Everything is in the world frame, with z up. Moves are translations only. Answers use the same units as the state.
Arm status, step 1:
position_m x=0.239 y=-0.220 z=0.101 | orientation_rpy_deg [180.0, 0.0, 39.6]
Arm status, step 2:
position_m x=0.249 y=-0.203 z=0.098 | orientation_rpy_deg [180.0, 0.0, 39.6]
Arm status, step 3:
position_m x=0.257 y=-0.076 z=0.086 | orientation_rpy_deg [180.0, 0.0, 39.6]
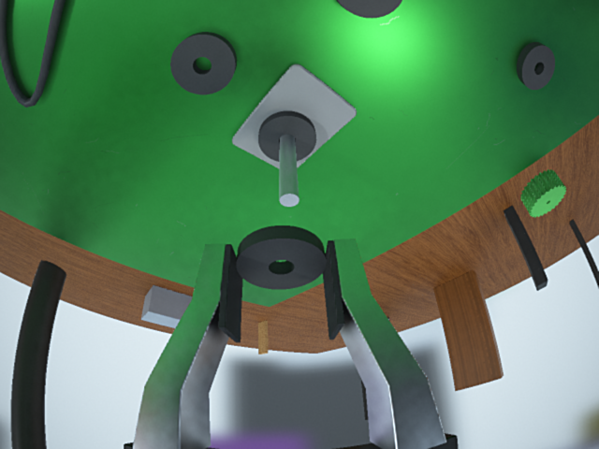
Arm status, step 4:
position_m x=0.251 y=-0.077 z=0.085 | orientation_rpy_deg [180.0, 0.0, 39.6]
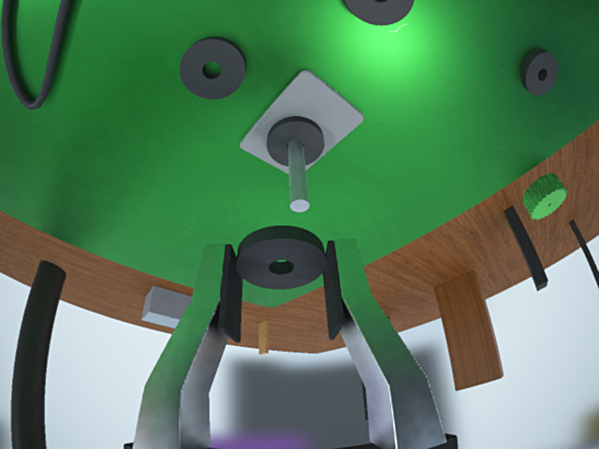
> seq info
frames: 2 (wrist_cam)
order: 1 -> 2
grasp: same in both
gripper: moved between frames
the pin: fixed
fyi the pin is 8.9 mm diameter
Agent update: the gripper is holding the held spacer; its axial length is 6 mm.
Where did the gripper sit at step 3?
x=0.257 y=-0.076 z=0.086
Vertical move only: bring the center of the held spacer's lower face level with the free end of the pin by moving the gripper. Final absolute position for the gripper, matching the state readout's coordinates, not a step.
x=0.251 y=-0.077 z=0.057
